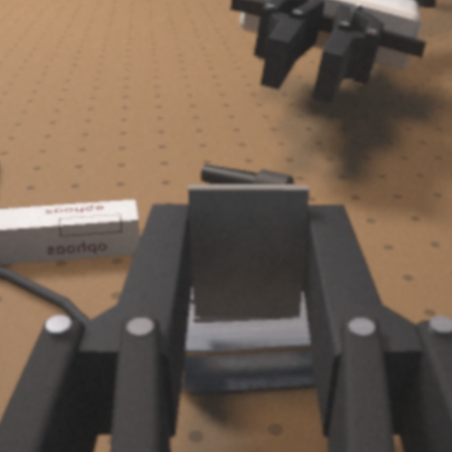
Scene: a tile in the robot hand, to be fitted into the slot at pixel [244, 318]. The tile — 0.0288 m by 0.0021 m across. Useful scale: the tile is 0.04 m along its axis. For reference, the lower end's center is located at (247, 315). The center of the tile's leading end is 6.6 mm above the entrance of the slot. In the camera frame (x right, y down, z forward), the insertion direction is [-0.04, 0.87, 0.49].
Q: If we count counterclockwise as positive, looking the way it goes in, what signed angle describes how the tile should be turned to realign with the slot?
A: 7°
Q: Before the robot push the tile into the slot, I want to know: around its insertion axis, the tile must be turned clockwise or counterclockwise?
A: Counterclockwise
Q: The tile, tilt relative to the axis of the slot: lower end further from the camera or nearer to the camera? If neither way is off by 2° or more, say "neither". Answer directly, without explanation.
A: neither
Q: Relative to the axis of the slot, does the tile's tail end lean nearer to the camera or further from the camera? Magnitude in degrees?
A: 1° nearer
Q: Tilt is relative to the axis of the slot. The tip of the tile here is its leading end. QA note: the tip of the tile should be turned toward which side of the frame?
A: Left
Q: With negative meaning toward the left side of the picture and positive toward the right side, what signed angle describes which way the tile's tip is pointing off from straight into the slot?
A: +2°
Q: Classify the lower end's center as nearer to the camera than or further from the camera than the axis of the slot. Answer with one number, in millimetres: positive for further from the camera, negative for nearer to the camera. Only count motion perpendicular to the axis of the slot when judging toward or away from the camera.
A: -6.6
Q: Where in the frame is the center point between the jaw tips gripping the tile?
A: (247, 244)
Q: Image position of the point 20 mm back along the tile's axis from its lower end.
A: (248, 255)
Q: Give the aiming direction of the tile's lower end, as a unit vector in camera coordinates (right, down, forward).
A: [0.00, 0.87, 0.50]
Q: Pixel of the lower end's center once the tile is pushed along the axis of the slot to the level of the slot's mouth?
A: (246, 333)
